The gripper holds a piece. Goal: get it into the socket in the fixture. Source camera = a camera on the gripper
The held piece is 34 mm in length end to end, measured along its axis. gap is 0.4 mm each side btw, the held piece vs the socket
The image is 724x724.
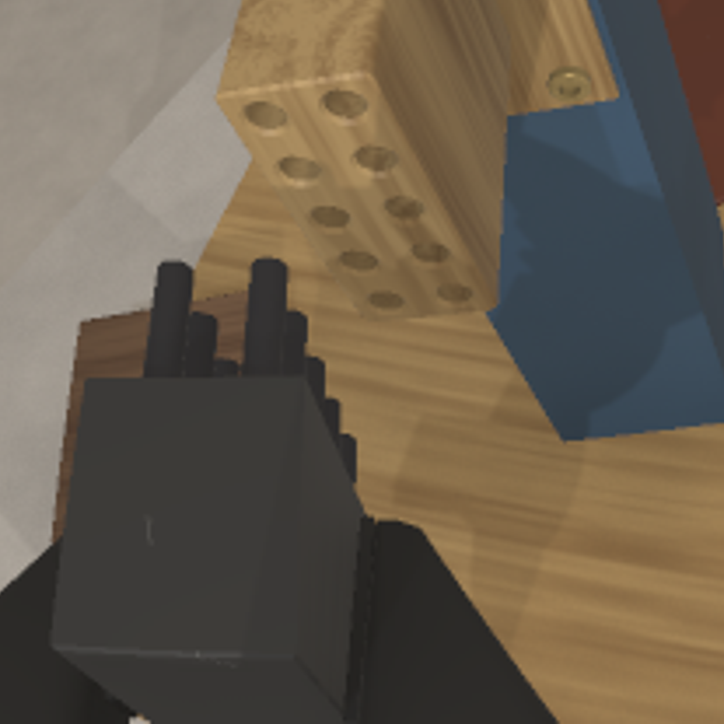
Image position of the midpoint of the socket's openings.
(366, 215)

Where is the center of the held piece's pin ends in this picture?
(265, 365)

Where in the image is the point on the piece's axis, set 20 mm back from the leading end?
(254, 567)

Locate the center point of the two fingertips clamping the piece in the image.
(260, 523)

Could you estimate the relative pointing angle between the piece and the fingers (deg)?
5

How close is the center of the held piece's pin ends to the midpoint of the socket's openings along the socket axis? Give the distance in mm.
18.3 mm

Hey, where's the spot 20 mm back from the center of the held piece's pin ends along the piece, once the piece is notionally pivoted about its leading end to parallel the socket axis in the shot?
(235, 565)

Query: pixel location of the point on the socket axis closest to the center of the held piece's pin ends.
(346, 374)

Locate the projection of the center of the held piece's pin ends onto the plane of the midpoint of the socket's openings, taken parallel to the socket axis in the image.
(293, 207)

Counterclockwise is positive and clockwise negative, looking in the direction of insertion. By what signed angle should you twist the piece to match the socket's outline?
+12°

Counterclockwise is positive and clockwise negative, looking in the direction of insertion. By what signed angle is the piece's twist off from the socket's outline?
-12°

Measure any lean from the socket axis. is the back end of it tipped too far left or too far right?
right

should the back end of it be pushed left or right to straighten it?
left

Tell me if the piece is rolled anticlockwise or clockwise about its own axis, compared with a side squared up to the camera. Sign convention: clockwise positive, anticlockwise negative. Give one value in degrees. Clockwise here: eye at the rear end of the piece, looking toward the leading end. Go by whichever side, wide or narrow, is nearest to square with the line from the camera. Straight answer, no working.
-15
